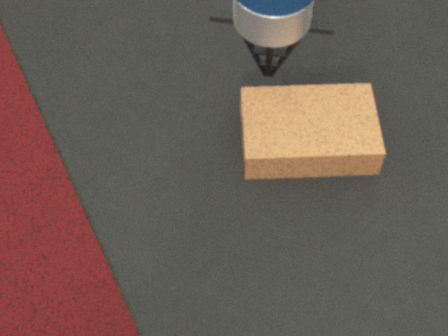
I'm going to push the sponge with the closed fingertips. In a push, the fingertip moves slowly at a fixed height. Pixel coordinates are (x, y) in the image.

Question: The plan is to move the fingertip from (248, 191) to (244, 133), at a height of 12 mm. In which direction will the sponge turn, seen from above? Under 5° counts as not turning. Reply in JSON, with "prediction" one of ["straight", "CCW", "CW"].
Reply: {"prediction": "CW"}
